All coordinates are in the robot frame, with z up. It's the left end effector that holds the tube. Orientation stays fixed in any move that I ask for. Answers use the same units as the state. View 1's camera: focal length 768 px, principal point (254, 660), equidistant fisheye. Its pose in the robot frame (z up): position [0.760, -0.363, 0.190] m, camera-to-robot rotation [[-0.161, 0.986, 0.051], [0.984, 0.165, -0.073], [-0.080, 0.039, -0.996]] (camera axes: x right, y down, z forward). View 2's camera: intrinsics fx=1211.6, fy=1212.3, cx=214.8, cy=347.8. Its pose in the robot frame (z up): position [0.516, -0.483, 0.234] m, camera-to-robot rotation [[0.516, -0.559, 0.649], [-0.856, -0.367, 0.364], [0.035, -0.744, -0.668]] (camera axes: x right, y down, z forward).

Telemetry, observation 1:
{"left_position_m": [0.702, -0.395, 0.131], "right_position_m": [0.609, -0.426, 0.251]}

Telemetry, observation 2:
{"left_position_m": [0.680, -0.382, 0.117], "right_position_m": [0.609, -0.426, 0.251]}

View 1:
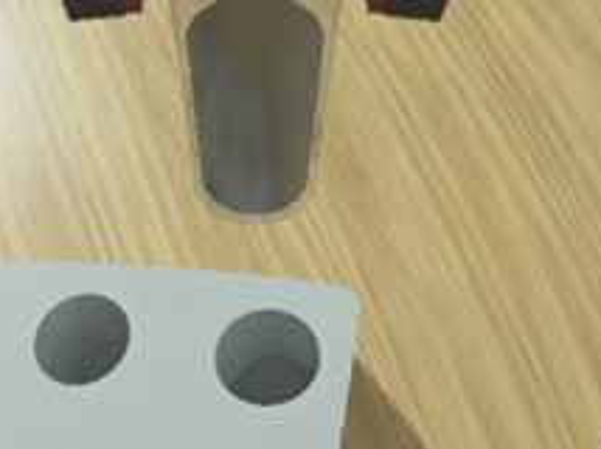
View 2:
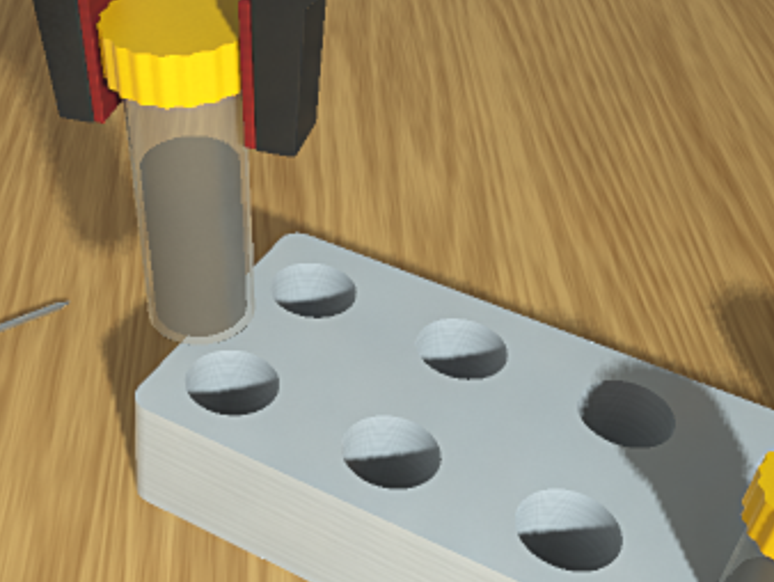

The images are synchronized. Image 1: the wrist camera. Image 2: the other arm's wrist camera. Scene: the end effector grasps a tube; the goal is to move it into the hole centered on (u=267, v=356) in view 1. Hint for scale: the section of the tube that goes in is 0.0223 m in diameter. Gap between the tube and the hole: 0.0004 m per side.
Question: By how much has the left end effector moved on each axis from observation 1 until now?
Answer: [-0.022, 0.013, -0.014]
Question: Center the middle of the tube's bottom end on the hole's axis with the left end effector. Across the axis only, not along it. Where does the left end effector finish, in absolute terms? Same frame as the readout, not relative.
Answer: [0.701, -0.379, 0.117]
